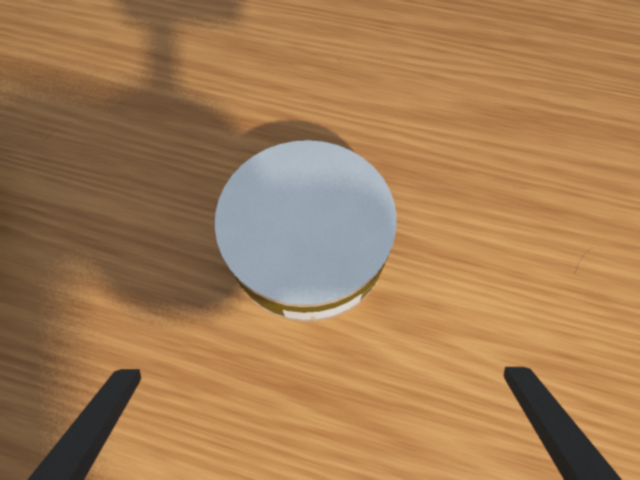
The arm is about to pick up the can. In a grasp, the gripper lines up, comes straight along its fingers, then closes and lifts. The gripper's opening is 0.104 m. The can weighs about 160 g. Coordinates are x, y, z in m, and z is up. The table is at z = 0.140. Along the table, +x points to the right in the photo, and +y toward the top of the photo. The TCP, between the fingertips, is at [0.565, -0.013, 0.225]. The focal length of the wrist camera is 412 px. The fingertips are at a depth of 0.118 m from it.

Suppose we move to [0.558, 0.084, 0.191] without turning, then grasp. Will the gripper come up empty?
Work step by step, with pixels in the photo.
Open fingertips: [192, 156] and [421, 154]
Their height above the table: 0.051 m
Way in: clear.
Between the pads: nothing. They close 0.021 m short of it.
Answer: Yes

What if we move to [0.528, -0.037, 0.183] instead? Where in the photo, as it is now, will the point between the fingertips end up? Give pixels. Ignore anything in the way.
[220, 452]
